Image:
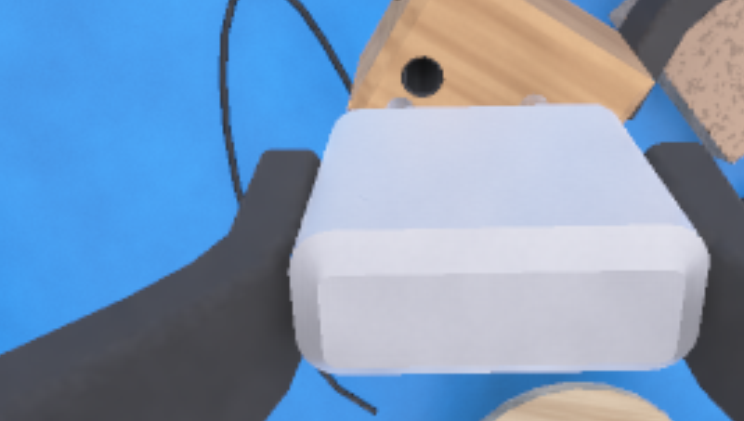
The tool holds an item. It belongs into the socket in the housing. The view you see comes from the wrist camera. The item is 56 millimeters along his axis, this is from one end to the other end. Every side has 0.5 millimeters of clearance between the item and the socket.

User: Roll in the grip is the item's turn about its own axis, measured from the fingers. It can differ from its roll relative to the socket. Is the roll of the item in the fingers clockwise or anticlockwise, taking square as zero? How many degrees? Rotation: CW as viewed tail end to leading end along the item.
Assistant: 0°
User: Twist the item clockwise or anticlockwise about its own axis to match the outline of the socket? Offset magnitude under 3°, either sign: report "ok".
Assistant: Clockwise
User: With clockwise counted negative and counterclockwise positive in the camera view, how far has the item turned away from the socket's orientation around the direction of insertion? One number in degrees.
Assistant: +32°
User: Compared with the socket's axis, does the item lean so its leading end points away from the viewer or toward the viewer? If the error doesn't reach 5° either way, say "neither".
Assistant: neither
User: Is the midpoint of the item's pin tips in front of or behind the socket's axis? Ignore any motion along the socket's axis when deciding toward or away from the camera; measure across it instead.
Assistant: In front
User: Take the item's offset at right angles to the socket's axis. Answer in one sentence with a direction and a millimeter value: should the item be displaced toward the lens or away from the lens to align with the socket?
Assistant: It should be displaced 1.1 mm away from the lens.
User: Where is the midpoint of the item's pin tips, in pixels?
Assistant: (466, 109)
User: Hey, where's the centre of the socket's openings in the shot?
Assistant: (478, 109)
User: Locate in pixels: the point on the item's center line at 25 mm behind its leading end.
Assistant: (477, 175)
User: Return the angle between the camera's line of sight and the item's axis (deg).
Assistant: 18
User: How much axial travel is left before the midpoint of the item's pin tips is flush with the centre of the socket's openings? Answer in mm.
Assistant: 2.3 mm
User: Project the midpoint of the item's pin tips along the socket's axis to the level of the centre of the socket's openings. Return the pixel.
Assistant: (466, 103)
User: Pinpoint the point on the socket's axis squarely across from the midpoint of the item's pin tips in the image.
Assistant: (479, 115)
